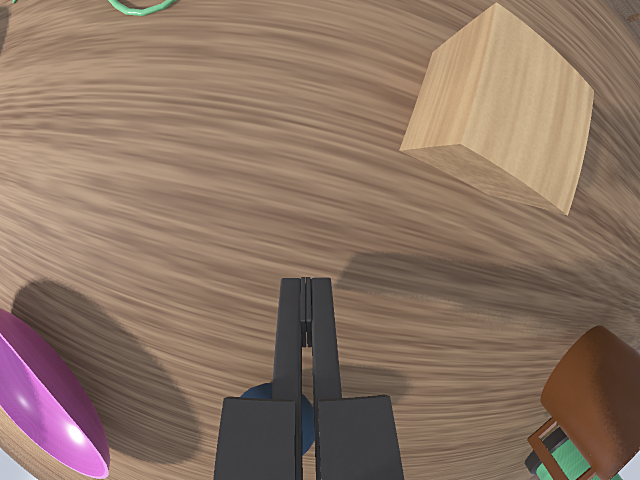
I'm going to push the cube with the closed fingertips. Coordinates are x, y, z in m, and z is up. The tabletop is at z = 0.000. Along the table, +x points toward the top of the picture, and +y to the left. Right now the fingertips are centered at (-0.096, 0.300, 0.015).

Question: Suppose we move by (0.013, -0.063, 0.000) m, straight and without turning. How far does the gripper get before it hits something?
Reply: All the way

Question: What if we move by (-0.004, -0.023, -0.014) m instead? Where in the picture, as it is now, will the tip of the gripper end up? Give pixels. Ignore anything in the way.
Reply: (361, 282)

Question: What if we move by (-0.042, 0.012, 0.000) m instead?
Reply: (281, 377)
